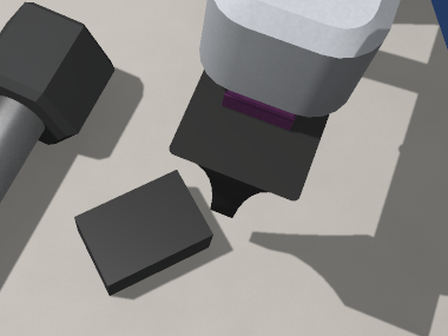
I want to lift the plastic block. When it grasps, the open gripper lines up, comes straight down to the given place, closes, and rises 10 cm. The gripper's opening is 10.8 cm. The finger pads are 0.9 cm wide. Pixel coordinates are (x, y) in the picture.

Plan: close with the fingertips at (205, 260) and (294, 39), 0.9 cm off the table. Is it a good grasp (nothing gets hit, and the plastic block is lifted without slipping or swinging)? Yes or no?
No
